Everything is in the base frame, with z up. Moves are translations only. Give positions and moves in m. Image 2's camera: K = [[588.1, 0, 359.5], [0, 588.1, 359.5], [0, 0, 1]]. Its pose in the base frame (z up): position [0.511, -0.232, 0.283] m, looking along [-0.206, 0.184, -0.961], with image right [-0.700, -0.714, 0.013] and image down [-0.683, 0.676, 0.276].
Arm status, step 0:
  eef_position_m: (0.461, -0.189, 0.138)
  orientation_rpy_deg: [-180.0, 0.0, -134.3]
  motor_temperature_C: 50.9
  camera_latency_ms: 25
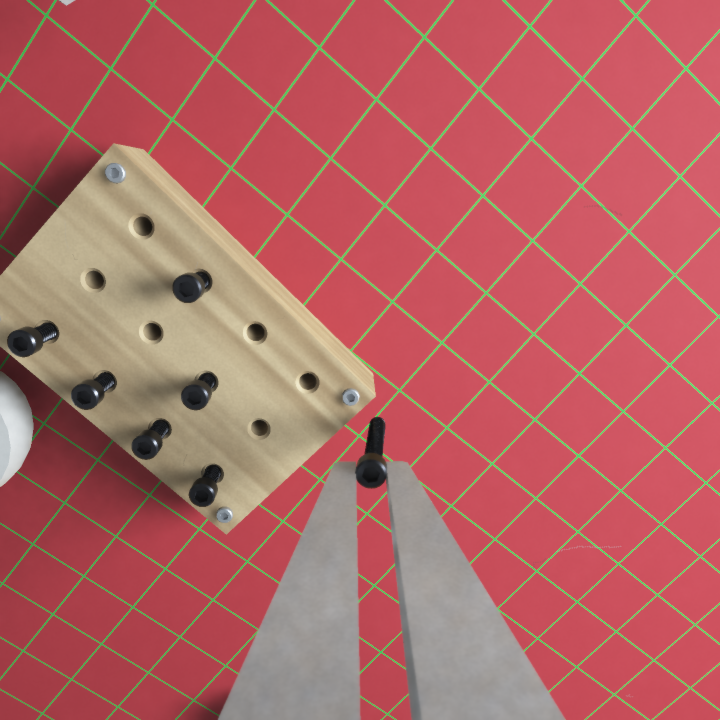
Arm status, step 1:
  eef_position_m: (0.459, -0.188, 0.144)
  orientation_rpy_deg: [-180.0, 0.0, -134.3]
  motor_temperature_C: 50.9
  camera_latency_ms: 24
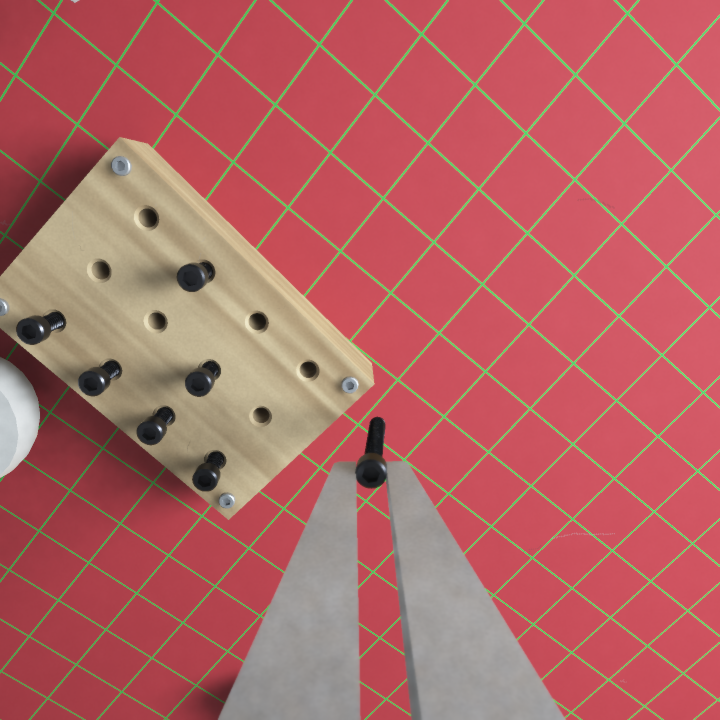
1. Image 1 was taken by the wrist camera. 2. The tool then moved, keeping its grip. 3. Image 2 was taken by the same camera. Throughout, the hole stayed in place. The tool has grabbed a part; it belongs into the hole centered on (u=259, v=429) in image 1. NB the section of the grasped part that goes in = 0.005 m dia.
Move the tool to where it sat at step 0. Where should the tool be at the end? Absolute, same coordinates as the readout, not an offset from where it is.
(0.461, -0.189, 0.138)

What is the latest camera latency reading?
24 ms
